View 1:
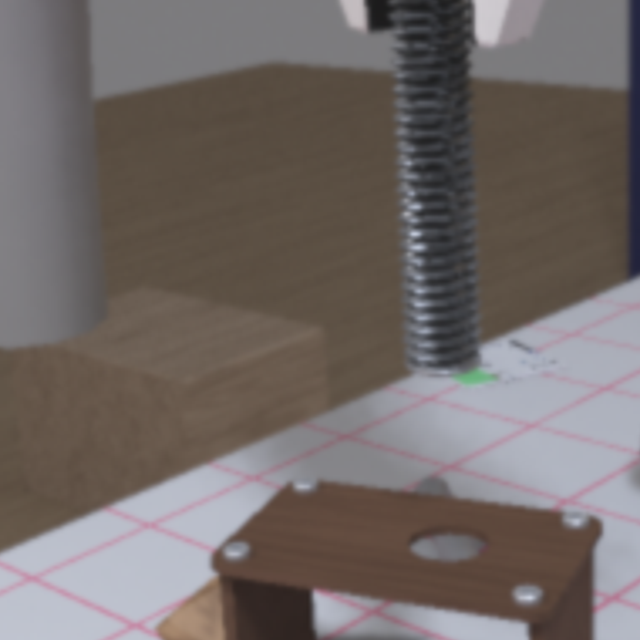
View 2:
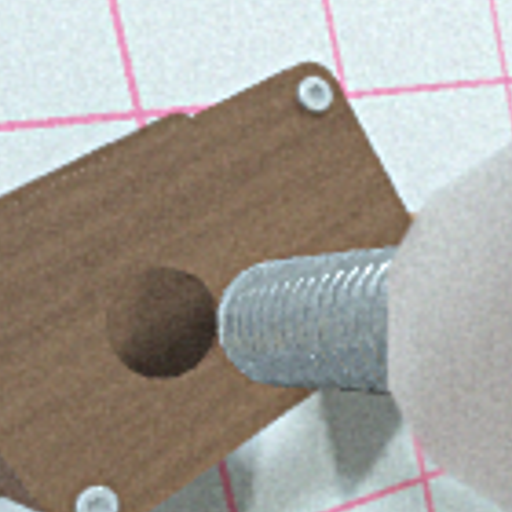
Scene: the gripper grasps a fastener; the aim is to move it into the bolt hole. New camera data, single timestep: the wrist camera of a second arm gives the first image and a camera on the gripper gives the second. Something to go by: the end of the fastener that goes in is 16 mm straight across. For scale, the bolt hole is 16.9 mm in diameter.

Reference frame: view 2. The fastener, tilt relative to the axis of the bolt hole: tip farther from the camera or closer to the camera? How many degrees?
0.0°
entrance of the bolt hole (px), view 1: (449, 542)
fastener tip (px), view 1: (443, 365)
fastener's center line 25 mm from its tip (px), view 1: (438, 245)
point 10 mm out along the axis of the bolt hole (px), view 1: (447, 498)
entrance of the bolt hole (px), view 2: (165, 323)
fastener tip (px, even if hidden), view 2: (277, 322)
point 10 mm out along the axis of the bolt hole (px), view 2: (190, 323)
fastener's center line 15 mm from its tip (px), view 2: (334, 321)
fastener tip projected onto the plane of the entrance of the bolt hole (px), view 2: (164, 323)
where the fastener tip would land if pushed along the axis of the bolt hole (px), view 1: (449, 542)
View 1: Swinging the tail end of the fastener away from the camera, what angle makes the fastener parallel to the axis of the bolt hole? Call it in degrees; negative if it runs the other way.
0.2
